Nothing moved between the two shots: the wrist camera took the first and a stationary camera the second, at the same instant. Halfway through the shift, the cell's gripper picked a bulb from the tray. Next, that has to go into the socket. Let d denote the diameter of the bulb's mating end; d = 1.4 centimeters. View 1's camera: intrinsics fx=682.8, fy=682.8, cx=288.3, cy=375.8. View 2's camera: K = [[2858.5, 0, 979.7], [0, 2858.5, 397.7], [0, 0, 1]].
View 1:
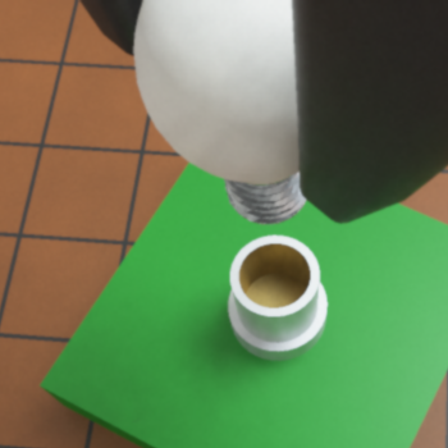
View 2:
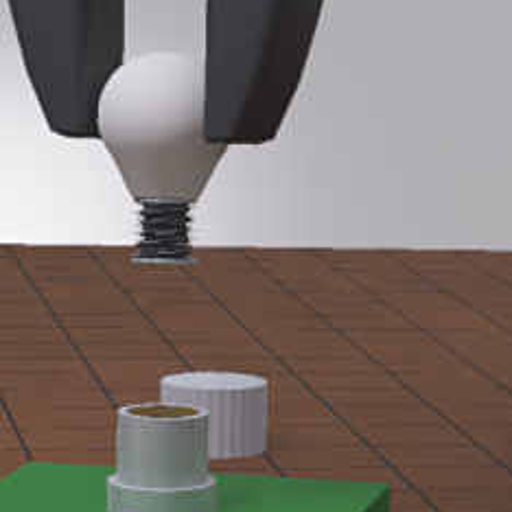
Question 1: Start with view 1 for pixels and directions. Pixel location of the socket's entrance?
(274, 275)
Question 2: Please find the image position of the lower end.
(268, 188)
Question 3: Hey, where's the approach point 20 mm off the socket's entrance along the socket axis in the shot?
(270, 225)
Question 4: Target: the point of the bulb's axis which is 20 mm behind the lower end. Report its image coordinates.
(258, 116)
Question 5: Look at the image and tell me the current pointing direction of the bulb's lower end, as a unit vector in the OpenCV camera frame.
[0.04, 0.23, 0.97]
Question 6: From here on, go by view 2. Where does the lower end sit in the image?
(164, 263)
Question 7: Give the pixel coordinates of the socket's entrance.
(163, 411)
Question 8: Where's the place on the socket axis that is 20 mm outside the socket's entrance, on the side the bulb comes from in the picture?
(165, 319)
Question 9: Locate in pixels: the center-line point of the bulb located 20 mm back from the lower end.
(165, 169)
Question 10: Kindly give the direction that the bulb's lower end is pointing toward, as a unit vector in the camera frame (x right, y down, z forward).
[-0.04, 1.00, 0.07]
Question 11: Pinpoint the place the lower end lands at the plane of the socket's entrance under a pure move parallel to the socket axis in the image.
(161, 411)
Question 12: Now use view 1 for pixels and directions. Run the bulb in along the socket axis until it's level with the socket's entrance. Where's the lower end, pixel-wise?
(276, 276)
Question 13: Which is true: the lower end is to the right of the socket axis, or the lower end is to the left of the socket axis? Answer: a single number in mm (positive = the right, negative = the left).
0.3
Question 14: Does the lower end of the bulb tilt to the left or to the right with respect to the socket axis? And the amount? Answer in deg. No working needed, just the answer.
2° right
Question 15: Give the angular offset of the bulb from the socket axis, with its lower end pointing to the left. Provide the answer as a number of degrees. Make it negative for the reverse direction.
-2
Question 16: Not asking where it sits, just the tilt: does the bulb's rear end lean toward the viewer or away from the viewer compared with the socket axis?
Toward
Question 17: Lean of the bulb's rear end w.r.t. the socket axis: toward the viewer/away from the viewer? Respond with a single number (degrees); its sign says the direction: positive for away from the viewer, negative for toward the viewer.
-5
